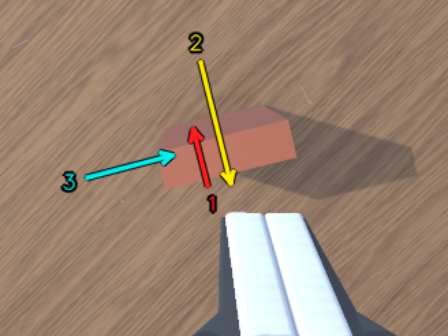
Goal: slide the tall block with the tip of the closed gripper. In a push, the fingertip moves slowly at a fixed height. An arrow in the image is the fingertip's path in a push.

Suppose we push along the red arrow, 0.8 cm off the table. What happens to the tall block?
It slides, and turns clockwise by about 40° (seen from above).
